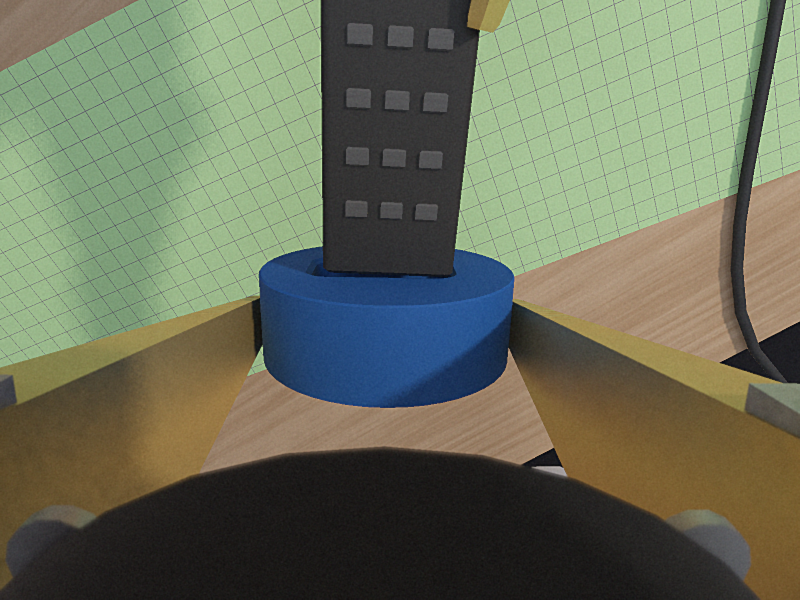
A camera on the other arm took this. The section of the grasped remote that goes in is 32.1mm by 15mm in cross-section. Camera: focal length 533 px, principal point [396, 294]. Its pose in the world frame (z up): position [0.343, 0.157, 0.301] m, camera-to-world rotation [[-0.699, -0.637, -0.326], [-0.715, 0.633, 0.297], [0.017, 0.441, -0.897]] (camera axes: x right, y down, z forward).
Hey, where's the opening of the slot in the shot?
[381, 266]
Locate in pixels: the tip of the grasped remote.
[387, 264]
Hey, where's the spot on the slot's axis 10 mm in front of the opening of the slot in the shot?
[382, 230]
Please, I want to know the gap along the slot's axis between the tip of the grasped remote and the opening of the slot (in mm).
2.4 mm
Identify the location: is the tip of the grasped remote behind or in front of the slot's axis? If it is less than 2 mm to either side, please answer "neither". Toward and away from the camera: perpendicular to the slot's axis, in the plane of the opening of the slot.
In front
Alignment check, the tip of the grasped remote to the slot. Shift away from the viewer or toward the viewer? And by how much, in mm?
Away, 6.8 mm
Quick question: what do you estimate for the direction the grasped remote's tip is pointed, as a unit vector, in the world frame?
[-0.68, 0.74, -0.02]
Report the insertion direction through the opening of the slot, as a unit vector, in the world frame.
[-0.69, 0.71, 0.16]
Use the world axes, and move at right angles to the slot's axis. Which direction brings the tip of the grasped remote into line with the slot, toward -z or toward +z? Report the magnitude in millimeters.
-z, 6.7 mm
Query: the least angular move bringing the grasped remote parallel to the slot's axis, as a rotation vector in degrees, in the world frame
[8, 7, 2]
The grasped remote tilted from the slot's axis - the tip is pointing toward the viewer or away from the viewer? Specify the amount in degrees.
Away, 10 deg
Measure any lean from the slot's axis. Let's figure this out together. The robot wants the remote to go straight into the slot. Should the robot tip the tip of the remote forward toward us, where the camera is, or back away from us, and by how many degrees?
Forward toward us, 10 degrees.
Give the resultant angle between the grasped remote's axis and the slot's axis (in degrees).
11 deg
